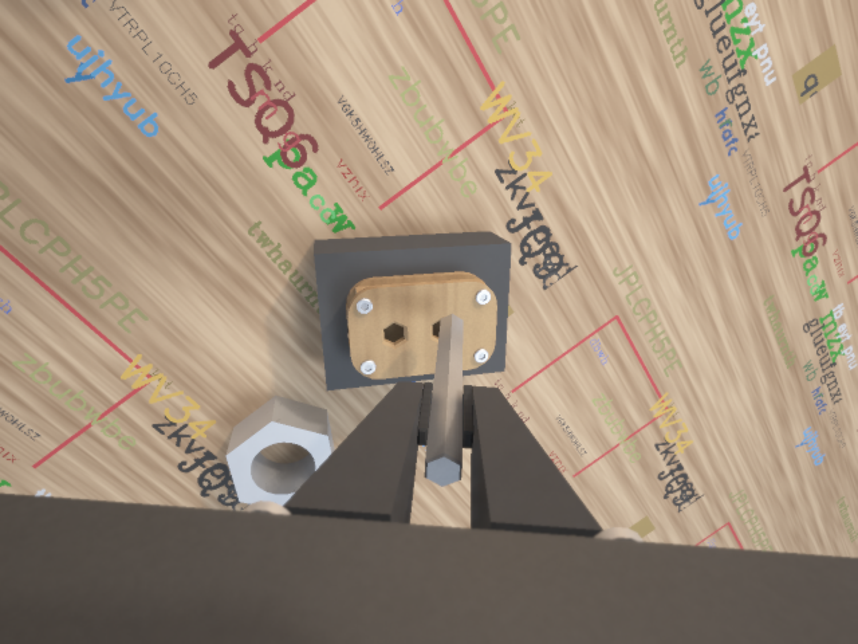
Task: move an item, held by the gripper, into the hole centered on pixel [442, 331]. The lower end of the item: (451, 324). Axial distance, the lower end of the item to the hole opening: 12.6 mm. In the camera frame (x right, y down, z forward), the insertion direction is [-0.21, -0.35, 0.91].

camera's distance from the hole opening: 16.8 cm

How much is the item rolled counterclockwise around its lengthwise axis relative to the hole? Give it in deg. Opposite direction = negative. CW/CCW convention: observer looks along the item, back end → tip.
-2

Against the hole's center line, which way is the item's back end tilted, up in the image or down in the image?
down

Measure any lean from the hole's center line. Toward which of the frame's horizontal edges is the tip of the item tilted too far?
Toward the top edge
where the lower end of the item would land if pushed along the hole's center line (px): (442, 311)
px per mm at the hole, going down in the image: 2.7
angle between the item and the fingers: 0°

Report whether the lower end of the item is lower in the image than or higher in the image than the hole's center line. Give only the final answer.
higher

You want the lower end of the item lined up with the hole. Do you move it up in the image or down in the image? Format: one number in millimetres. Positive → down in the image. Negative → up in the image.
+7.2
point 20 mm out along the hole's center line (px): (458, 355)

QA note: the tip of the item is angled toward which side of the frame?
Right

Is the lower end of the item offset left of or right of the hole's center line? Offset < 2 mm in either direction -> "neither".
neither
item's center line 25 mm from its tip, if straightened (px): (475, 357)
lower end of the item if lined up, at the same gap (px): (452, 345)
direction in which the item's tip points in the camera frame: [0.06, -0.39, 0.92]
